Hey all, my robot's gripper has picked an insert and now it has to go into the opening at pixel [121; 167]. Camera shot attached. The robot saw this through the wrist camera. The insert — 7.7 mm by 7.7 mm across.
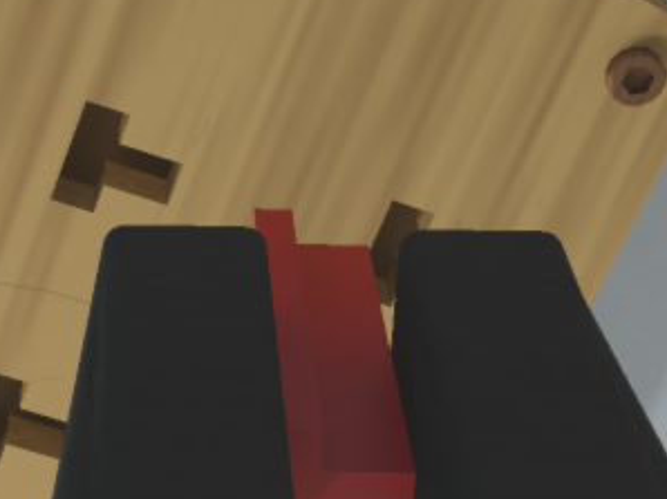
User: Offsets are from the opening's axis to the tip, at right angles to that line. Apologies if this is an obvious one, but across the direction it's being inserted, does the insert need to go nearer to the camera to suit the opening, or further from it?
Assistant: further
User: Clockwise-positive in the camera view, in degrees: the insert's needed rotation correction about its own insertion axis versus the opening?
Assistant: 19°
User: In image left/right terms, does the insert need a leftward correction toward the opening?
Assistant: Yes
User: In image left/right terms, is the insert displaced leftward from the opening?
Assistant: No
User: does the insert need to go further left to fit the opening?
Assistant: yes
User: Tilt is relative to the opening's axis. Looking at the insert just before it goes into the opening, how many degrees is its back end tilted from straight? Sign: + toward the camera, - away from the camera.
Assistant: +2°
